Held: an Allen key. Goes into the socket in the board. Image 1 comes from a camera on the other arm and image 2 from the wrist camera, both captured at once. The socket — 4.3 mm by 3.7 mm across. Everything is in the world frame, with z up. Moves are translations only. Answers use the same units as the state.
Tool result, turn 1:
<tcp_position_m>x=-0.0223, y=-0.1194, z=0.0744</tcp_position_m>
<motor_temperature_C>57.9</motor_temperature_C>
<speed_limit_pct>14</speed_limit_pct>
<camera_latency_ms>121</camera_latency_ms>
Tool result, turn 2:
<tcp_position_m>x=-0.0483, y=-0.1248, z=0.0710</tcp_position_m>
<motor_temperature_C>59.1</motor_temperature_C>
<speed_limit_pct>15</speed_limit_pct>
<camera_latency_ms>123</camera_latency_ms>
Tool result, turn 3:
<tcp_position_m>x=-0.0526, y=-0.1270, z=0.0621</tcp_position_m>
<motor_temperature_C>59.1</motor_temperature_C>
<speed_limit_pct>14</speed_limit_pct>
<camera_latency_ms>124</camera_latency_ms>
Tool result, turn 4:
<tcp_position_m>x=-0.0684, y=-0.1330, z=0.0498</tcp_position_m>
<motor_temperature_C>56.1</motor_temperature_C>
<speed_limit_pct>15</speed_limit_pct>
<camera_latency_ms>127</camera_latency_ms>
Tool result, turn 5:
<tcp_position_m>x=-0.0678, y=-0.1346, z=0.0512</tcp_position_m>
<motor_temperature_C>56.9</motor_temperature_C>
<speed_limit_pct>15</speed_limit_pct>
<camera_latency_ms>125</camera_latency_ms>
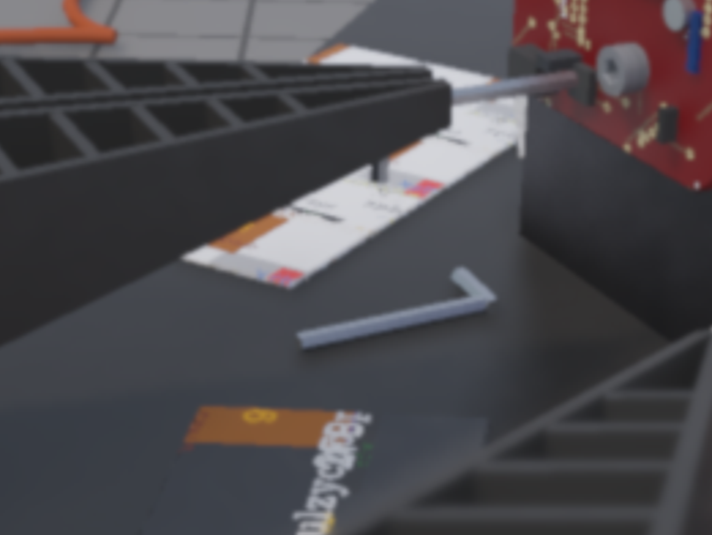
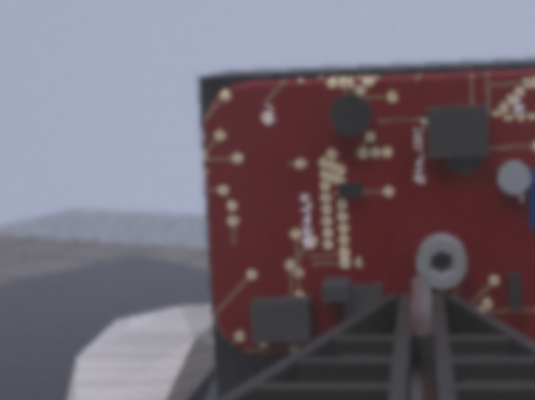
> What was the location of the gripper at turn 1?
x=-0.0223, y=-0.1194, z=0.0744
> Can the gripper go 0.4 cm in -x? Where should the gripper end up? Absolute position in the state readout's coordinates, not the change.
x=-0.0718, y=-0.1346, z=0.0512
